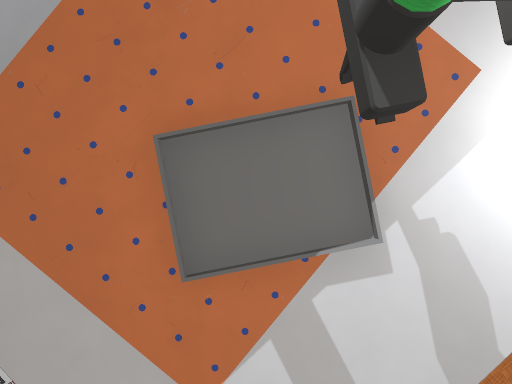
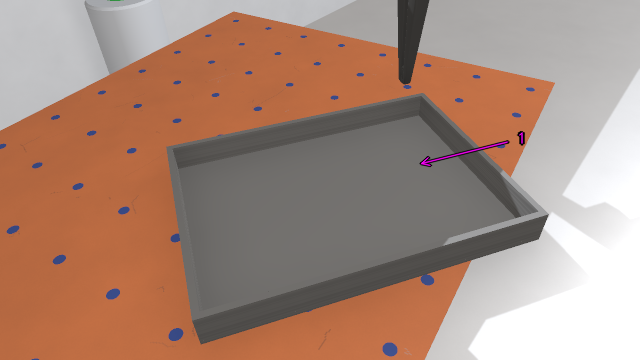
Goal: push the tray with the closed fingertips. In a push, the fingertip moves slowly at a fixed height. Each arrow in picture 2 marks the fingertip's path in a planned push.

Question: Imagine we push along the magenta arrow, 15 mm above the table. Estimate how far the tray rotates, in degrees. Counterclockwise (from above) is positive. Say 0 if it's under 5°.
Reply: 0
